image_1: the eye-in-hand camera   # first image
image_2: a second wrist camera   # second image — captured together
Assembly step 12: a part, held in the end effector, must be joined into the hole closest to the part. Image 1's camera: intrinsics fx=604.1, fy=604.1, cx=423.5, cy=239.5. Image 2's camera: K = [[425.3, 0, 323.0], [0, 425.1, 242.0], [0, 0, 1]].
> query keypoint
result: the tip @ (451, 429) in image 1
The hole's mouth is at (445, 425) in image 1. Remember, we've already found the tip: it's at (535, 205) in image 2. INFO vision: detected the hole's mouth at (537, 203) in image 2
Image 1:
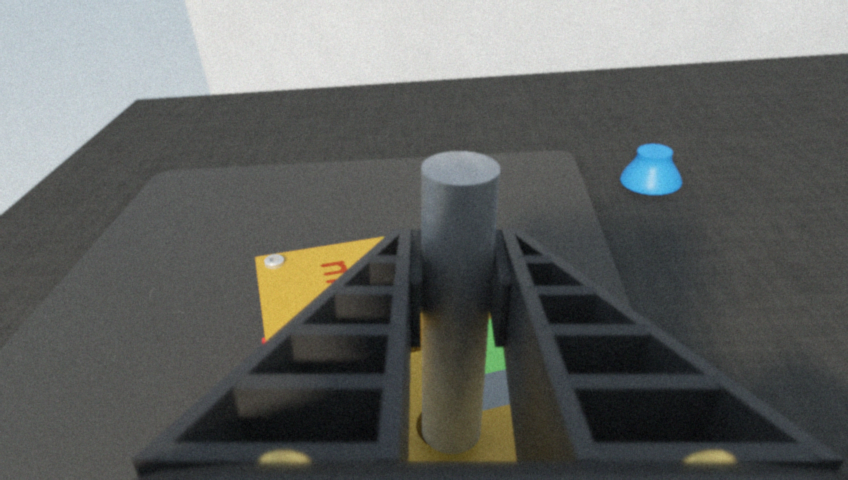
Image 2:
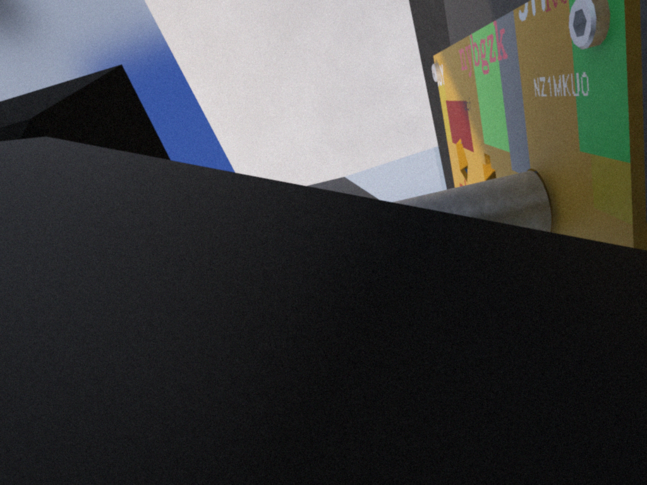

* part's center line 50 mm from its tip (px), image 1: (458, 230)
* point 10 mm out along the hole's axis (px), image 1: (446, 392)
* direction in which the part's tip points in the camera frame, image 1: [0.00, 0.85, 0.53]
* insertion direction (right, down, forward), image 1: [0.00, 0.85, 0.53]
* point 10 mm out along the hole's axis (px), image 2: (481, 215)
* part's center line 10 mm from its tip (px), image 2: (479, 217)
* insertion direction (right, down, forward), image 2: [0.97, -0.21, -0.15]
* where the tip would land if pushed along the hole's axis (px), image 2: (542, 203)
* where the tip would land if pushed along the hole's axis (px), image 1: (451, 432)
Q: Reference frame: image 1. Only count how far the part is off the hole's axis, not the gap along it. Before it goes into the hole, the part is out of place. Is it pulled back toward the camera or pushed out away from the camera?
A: Pulled back
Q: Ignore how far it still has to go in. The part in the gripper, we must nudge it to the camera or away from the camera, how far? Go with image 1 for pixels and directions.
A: Away from the camera, 2.0 mm.
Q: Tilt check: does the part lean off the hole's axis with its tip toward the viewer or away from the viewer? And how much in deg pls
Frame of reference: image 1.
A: 0.0 degrees
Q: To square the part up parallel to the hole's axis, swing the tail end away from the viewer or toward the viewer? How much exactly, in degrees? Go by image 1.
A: 0.0 degrees
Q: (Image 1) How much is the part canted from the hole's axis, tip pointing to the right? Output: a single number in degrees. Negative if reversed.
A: 0.0
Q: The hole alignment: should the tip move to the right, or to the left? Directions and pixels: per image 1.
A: left
